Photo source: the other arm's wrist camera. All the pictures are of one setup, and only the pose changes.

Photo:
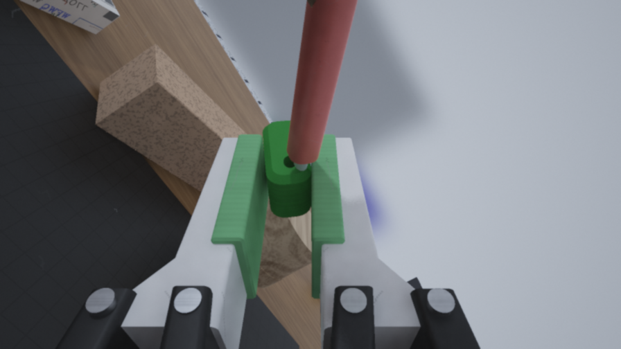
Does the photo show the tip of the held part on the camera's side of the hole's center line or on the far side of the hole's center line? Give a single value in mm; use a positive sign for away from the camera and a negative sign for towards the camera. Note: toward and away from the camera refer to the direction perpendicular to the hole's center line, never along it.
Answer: -3
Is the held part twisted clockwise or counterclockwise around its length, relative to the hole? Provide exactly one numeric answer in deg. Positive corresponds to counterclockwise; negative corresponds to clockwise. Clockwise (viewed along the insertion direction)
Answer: 13
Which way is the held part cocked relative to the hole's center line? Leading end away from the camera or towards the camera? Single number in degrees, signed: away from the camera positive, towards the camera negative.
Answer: 7
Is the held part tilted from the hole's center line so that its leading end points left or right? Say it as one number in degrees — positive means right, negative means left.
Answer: -7

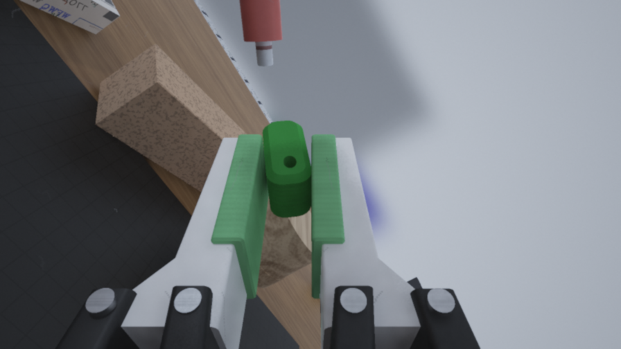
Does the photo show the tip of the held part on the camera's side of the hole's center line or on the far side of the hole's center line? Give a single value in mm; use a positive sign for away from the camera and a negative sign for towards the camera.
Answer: 0
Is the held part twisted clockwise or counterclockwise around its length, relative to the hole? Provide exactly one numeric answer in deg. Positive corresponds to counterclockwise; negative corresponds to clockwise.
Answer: 0
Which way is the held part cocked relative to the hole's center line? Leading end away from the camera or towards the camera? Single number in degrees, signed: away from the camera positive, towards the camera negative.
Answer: -20
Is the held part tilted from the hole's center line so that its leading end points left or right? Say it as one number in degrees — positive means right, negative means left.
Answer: 0

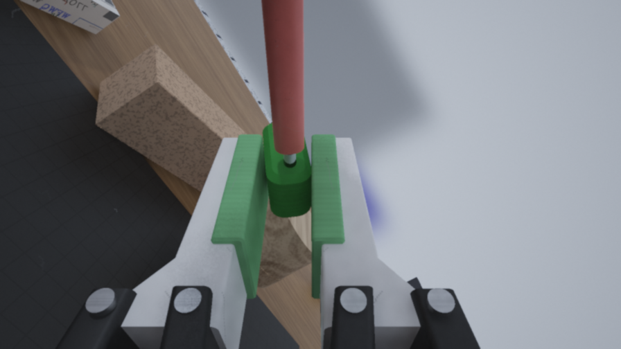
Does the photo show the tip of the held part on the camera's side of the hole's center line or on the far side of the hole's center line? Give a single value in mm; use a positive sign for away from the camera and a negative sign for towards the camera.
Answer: 0
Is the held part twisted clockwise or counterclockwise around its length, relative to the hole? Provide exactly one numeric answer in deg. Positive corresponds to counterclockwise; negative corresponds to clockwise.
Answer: 0
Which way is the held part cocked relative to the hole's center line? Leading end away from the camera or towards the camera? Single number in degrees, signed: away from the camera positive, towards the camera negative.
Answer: 0
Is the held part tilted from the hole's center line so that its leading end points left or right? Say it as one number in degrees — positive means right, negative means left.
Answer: 0

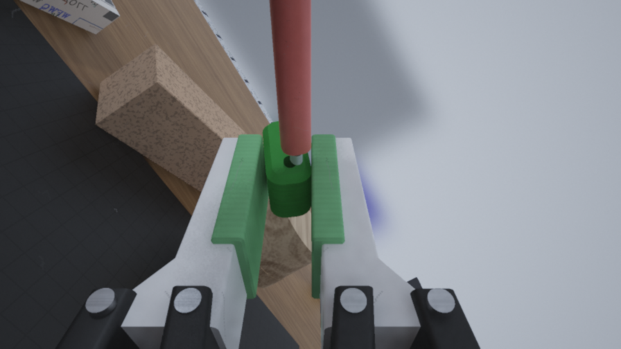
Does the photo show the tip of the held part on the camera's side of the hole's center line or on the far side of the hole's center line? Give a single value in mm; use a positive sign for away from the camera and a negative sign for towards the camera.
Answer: 0
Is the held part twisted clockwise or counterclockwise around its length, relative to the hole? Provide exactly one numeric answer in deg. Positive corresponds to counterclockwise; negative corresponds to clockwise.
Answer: 8
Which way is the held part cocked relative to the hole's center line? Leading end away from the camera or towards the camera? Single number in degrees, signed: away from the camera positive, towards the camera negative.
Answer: -3
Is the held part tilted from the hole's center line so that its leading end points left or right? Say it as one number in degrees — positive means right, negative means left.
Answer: 0

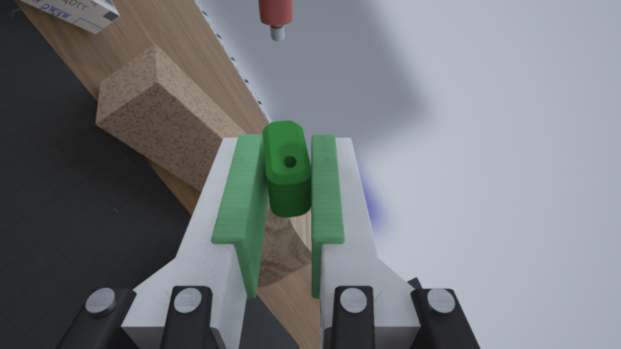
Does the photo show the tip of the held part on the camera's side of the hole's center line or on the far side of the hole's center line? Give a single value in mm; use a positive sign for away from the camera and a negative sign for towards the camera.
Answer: 16
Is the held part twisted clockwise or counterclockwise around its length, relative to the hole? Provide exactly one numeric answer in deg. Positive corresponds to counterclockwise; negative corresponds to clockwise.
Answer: 0
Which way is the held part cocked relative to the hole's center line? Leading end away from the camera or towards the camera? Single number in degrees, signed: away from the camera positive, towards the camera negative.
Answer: 4
